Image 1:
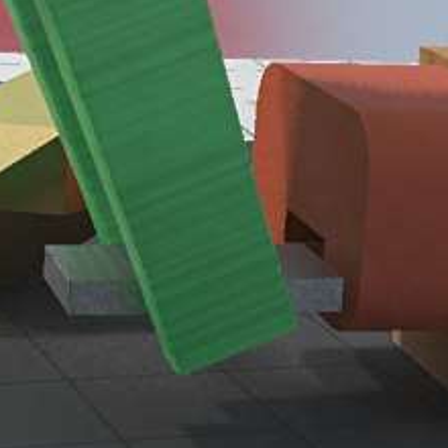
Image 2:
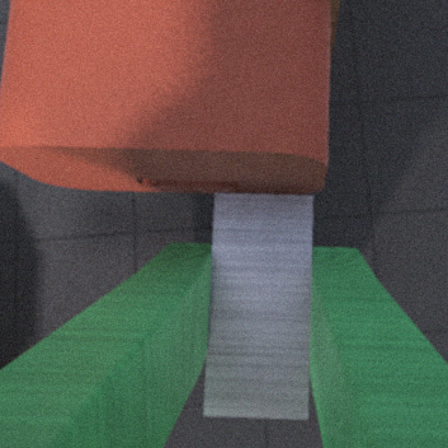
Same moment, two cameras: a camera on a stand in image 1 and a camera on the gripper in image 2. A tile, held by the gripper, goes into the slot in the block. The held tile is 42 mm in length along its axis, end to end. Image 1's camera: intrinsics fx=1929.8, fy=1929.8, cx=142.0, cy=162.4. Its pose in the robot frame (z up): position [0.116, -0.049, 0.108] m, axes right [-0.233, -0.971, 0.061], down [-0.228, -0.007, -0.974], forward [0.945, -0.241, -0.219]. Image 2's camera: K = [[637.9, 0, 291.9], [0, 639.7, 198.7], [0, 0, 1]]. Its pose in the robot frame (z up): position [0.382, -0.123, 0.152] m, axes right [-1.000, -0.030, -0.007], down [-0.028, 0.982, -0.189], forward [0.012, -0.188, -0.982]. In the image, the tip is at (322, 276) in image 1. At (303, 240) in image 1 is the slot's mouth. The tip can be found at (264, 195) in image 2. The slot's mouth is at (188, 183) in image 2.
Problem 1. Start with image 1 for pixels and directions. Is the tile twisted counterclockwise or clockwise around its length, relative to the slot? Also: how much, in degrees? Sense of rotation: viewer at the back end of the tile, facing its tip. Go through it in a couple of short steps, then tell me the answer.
Across its tip, its midline runs from (321, 292) to (324, 260)
Matched to the slot, that would run from (321, 292) to (324, 260)
So it's rolled about 0°
=> 0°
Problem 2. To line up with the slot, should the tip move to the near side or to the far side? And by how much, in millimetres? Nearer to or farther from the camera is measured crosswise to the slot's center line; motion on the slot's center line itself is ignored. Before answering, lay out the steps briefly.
Image 1: tip at (322, 276), slot at (303, 240)
Image 2: tip at (264, 195), slot at (188, 183)
Let g be the gap along the axis, d the offset away from image 1's camera, and s the offset downward in image 1
s ≈ 5.7 mm
In image 1 it looks -2.9 mm out along the axis: 0.95 g + 0.32 d = -2.9
In image 2 it looks 15.2 mm across the axis (right is positive): -0.9 d + 0.44 s = 15.2
Solving: g = 1.7 mm, d = -14.1 mm
=> Far side, 14.1 mm
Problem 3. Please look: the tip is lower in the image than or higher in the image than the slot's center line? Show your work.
Tip at (322, 276), slot at (303, 240)
Gap along the axis ≈ 1.7 mm
Pushed straight in, it lands at (333, 276)
Its miss has a component of 35.7 px toward the bottom of the picture
Scale that way ≈ 6.29 px/mm
Offset = 35.7 / 6.29 = 5.7 mm
=> Lower
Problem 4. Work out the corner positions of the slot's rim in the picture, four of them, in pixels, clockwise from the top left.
(286, 207), (325, 239), (322, 276), (283, 242)
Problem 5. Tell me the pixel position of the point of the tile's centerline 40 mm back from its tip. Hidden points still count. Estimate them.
(70, 278)
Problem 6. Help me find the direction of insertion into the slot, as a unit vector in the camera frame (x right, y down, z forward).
[0.97, 0.01, 0.24]
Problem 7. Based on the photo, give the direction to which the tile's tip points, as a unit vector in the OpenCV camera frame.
[0.97, 0.01, 0.24]
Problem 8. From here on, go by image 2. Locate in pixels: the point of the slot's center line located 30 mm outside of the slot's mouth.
(179, 337)
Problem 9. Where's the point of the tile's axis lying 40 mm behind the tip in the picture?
(256, 403)
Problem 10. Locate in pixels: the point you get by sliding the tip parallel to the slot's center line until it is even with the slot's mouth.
(265, 187)
